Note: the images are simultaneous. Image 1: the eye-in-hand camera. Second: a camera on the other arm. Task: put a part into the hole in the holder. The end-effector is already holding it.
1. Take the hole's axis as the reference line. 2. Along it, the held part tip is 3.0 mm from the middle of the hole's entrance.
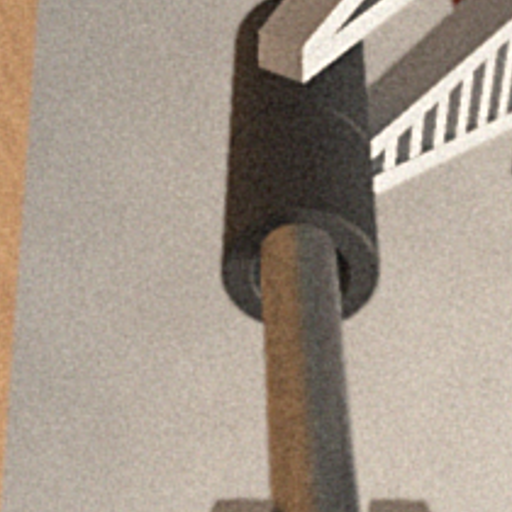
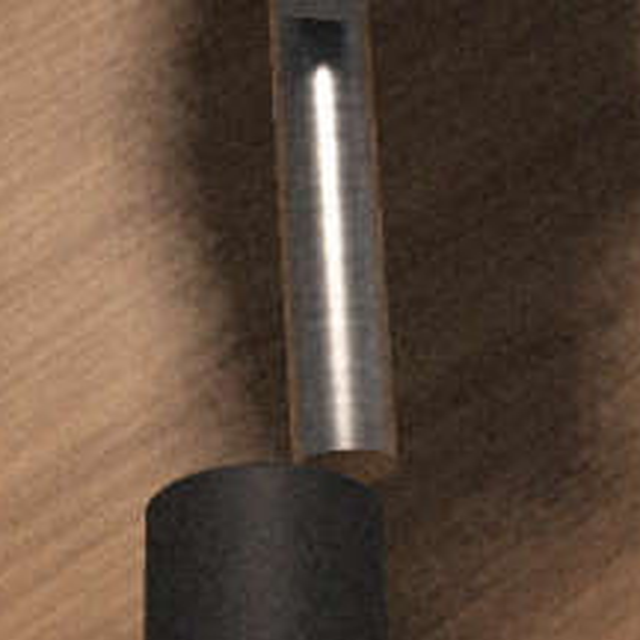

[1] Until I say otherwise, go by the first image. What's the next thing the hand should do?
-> Swing the part's rear end 2° left and 2° toward the camera, pivoting on its tip. Move the part 5.3 mm away from the camera. Then slide it straight in.
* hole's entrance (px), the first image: (300, 275)
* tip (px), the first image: (297, 252)
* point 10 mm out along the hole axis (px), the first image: (301, 347)
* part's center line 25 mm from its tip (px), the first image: (312, 464)
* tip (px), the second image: (345, 468)
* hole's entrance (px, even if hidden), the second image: (264, 509)
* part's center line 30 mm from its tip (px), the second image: (321, 63)
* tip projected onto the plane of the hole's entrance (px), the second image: (346, 511)
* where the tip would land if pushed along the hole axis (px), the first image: (297, 232)

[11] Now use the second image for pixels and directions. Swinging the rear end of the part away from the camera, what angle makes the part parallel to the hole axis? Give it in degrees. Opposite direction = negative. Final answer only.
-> 3

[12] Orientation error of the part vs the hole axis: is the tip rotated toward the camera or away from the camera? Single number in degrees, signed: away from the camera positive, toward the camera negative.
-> 3

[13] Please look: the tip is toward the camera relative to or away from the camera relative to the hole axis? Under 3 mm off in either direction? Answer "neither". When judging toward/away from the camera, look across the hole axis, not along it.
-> neither

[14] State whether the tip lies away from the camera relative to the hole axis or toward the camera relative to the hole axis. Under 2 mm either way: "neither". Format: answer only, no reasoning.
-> neither

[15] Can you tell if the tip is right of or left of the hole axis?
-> right

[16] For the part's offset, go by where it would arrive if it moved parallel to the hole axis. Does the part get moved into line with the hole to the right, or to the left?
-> left
